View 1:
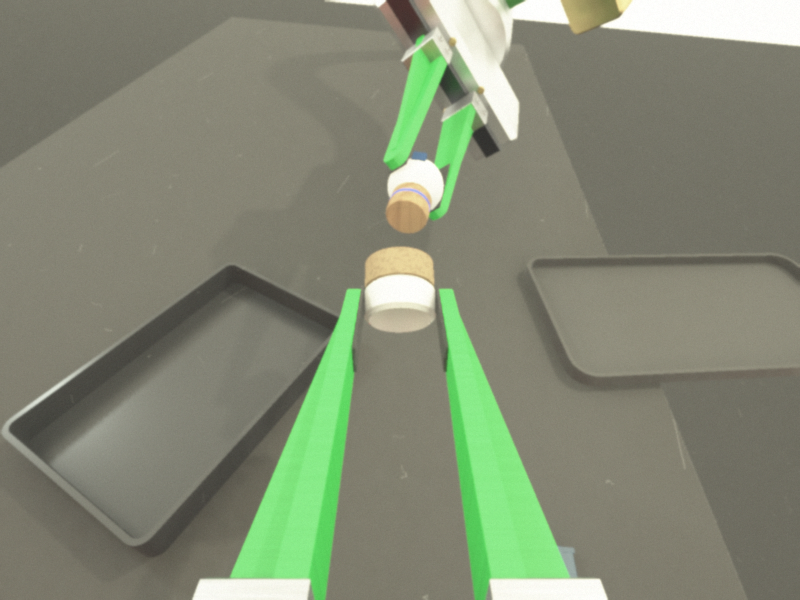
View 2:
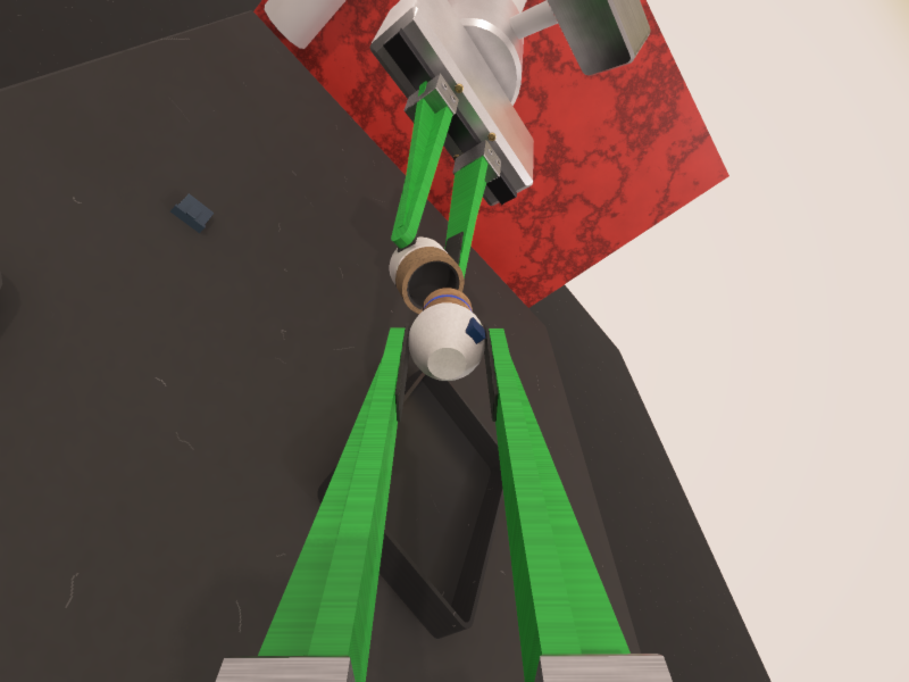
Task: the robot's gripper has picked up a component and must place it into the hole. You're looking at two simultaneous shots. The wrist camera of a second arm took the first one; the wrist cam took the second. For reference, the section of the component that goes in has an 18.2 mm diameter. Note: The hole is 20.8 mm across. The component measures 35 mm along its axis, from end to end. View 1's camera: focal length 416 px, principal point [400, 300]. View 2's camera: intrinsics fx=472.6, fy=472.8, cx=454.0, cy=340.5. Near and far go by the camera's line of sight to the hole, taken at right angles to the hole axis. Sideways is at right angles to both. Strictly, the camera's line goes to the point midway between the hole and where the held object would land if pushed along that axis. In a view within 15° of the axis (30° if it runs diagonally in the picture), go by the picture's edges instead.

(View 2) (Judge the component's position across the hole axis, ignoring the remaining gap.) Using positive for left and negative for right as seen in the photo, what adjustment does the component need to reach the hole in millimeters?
-0.9 mm
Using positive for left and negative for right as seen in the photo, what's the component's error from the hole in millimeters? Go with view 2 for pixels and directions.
+0.9 mm
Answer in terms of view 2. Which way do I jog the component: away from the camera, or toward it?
away
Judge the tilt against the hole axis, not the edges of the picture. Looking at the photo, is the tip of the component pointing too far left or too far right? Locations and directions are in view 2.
It's pointing too far right.
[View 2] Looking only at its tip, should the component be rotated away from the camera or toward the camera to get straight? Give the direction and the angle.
Toward the camera, 11°
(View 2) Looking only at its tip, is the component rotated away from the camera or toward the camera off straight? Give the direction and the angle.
Away from the camera, 11°
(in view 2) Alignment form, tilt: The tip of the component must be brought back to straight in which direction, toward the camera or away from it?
The tip must be brought back 11° toward the camera.
